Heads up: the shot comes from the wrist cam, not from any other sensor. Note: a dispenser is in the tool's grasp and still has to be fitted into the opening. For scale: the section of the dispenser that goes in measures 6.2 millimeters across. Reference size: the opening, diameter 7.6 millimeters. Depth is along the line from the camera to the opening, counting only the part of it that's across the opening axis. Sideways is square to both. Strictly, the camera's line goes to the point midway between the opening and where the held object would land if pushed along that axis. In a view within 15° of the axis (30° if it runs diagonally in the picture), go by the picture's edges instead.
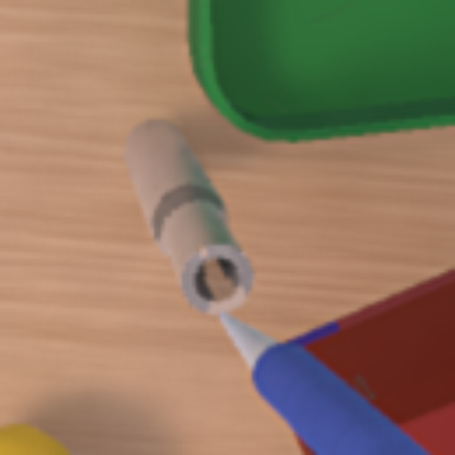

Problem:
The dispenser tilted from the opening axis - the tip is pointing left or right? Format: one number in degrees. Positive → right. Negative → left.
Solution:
-6
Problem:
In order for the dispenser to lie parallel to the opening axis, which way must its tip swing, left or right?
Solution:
right
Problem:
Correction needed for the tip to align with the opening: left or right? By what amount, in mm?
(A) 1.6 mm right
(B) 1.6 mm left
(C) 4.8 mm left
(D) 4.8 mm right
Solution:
A
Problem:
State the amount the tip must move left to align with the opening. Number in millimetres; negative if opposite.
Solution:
-1.6
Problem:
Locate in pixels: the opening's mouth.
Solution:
[217, 279]
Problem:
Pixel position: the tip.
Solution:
[222, 316]
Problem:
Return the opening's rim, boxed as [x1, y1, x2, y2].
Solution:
[194, 257, 240, 301]
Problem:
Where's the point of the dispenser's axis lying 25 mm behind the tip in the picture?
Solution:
[263, 353]
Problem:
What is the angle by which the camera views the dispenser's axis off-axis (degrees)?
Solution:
18
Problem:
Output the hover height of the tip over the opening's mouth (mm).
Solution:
20.5
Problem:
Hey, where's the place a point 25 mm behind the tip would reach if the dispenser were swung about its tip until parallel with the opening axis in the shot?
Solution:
[245, 364]
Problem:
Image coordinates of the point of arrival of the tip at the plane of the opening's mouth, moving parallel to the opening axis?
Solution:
[207, 283]
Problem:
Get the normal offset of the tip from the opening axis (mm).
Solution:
1.6
